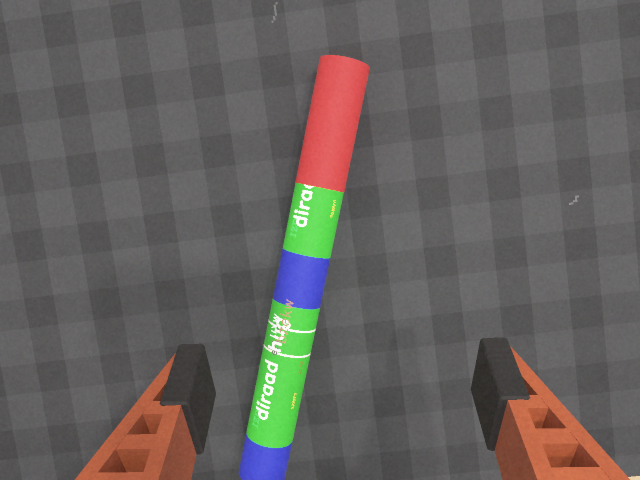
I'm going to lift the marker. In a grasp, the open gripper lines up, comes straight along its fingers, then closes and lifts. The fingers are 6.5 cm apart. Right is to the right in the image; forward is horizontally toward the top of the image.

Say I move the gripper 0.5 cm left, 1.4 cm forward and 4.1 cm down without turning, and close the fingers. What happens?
It's held firmly, and lifts cleanly.
